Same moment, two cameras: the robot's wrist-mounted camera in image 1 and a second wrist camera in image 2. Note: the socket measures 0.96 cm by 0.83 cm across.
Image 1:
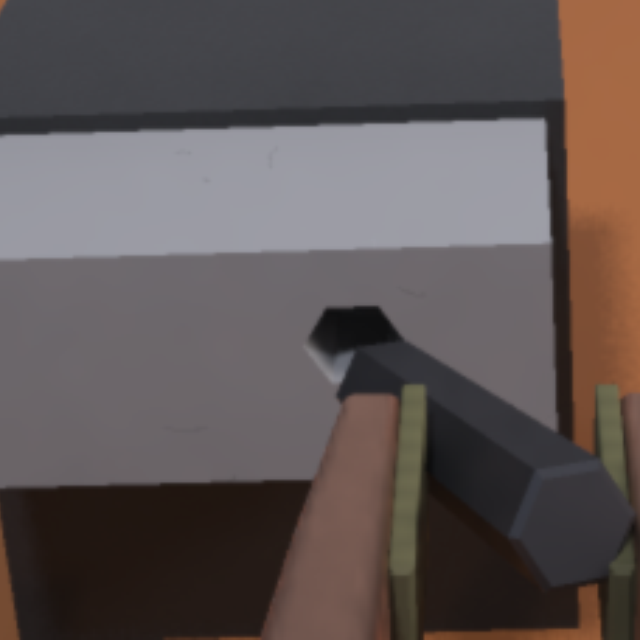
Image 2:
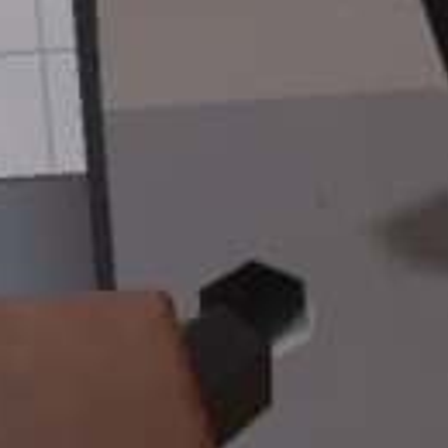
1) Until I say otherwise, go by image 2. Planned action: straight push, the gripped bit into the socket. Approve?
No. Tilt the gripped bit's back end 22.7° right and 22.7° farther from the camera, pivoting on its tip. Shift the gripped bit 2.8 mm right and 3.6 mm farther from the camera. Then slide it straight in.
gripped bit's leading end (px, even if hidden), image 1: (383, 387)
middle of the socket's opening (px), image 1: (355, 345)
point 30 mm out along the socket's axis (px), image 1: (326, 583)
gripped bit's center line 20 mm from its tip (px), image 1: (450, 436)
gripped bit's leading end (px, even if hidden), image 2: (224, 363)
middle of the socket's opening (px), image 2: (255, 313)
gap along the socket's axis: 10.3 mm
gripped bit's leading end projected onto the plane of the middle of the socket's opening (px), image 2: (213, 278)
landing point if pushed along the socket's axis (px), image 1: (389, 316)

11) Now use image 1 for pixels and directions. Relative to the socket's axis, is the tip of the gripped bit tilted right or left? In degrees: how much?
15.5° left

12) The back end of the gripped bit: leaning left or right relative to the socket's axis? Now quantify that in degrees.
15.5° right
